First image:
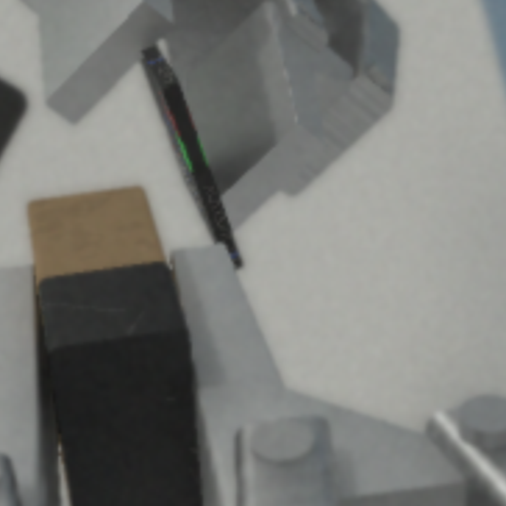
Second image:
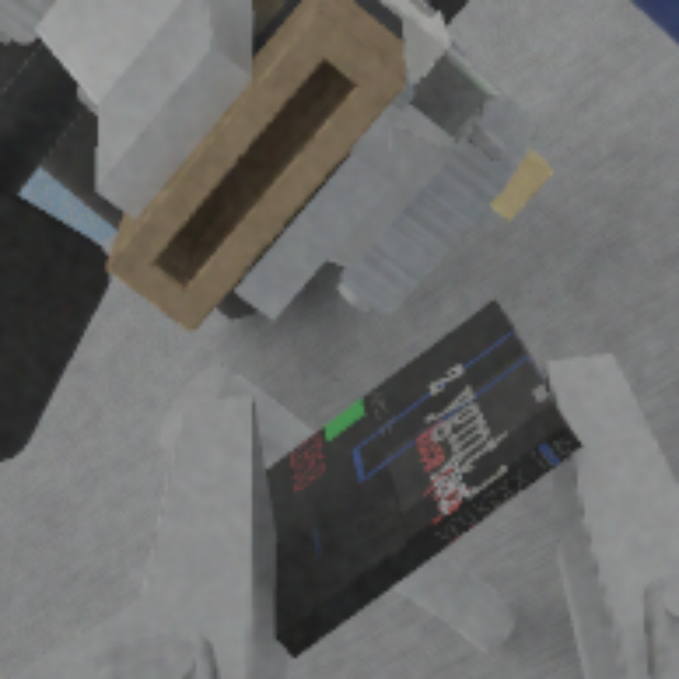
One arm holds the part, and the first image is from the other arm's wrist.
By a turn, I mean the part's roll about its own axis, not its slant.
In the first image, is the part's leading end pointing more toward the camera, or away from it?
toward

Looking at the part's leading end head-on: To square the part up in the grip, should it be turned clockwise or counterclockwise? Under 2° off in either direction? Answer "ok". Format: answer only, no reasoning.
counterclockwise
